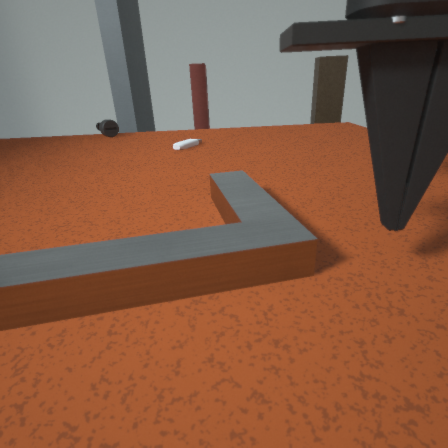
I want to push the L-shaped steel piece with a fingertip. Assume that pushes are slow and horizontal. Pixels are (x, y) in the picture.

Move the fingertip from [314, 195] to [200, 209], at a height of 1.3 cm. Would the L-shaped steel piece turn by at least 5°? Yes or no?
Yes
